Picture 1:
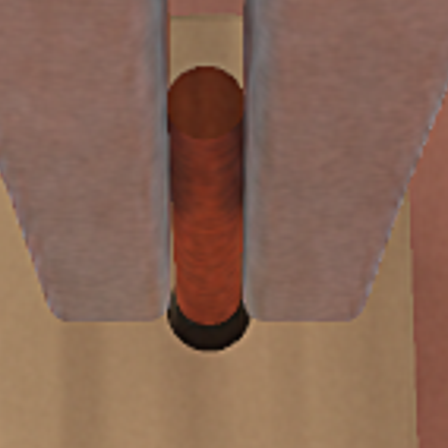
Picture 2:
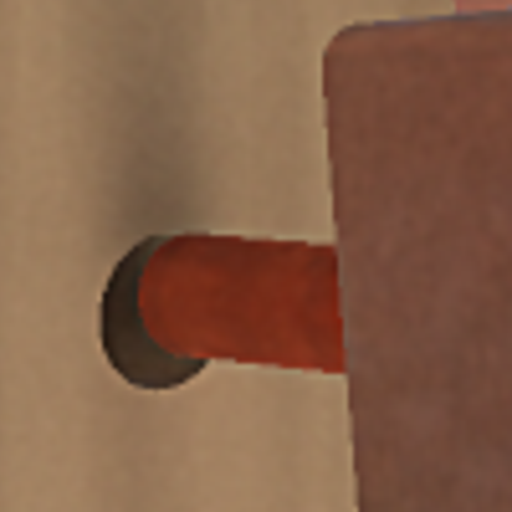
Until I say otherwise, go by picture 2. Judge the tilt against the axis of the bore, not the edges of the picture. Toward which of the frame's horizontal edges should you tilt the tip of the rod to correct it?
Toward the top edge
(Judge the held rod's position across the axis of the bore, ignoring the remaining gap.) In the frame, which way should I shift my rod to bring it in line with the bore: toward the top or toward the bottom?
bottom
